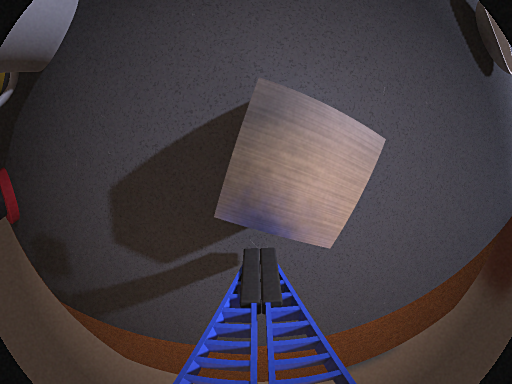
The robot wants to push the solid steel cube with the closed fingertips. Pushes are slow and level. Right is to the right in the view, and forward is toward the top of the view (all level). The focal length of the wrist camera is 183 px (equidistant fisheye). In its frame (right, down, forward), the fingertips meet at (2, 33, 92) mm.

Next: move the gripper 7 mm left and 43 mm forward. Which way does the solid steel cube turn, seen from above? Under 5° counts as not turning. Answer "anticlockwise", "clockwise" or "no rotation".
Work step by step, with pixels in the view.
The push goes from (259, 255) to (244, 175).
In the view, it goes mostly up.
The center of mass is at (291, 160). Projected to the push's height, it's at (286, 155).
The push's line passes left of the center of mass.
Pushing up, left of the center of mass, turns it clockwise.
Answer: clockwise

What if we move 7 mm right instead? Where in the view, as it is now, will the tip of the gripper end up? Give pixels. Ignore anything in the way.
(273, 255)
